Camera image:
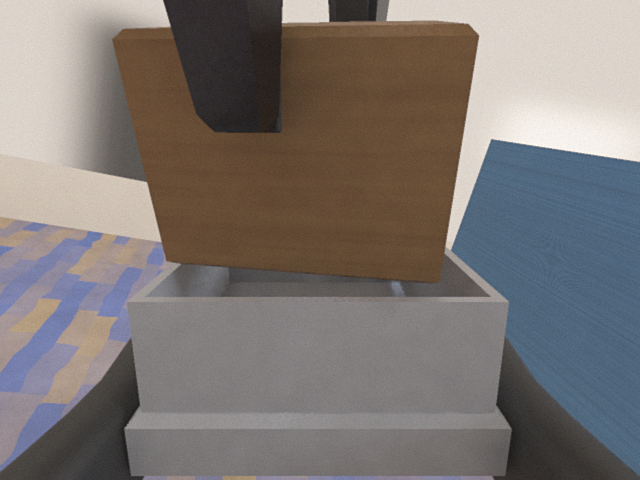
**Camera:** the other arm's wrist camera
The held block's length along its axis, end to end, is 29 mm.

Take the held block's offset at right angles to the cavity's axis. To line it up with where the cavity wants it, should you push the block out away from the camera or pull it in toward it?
Pull in
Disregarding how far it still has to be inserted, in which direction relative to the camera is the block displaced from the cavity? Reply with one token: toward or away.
away
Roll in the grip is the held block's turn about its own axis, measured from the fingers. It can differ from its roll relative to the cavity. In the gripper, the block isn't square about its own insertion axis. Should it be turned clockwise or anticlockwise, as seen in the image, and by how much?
clockwise, 9°
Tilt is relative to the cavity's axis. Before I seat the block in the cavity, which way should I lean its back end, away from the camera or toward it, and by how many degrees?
Away from the camera, by 15 degrees.
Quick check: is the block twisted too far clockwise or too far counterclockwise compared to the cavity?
clockwise
